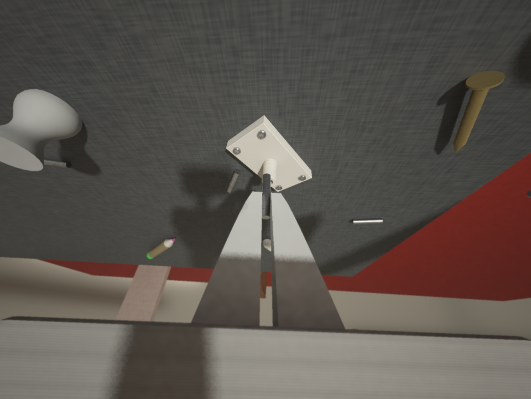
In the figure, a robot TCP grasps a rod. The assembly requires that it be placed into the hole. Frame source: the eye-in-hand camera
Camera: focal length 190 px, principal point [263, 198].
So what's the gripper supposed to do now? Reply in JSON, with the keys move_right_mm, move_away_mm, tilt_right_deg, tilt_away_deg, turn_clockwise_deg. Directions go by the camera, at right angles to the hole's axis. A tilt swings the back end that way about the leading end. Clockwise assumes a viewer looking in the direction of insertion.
{"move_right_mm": 1.7, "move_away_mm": 7.0, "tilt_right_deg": -2, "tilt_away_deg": -5, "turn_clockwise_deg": 0}
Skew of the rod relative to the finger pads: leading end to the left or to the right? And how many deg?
0.0 degrees
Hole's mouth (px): [269, 182]
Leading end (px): [266, 175]
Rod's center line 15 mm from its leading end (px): [266, 195]
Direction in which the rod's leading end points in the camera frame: [0.04, -0.88, 0.48]
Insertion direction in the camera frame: [0.07, -0.83, 0.56]
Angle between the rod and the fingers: 25.9 degrees
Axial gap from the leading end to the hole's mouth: 0.4 mm
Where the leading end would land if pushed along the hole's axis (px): [266, 175]
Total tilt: 5.7 degrees
